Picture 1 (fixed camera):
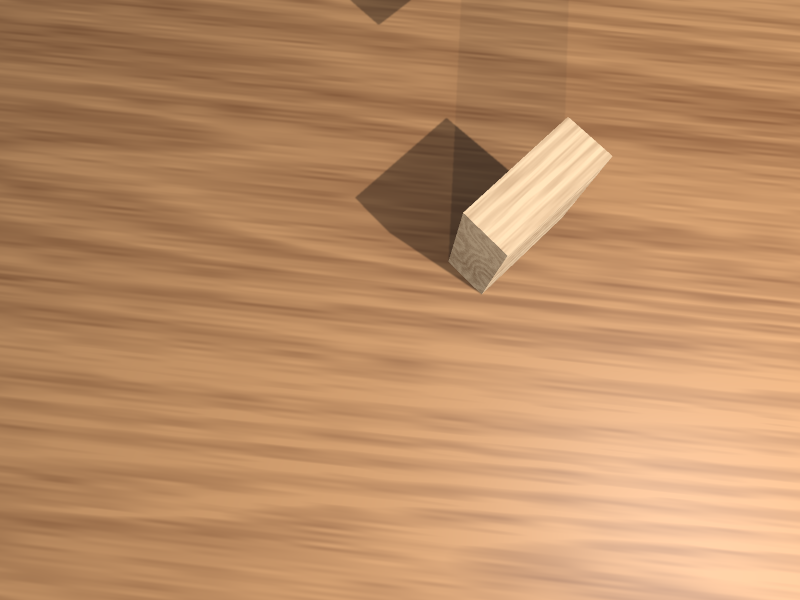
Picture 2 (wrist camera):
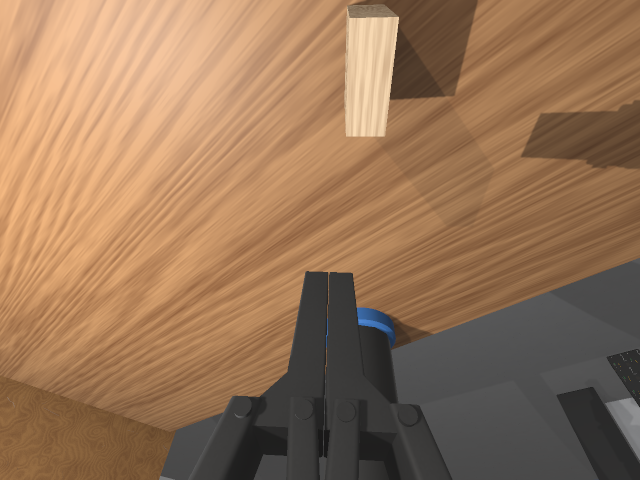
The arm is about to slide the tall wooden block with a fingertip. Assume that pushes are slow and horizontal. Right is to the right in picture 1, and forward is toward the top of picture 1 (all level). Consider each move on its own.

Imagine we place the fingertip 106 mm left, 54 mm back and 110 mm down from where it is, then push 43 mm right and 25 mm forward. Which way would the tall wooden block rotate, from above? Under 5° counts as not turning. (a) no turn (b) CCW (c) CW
a

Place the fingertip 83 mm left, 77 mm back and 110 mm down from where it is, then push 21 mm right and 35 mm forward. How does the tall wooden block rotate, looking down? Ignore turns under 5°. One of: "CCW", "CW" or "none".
none

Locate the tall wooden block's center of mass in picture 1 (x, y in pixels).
[519, 215]
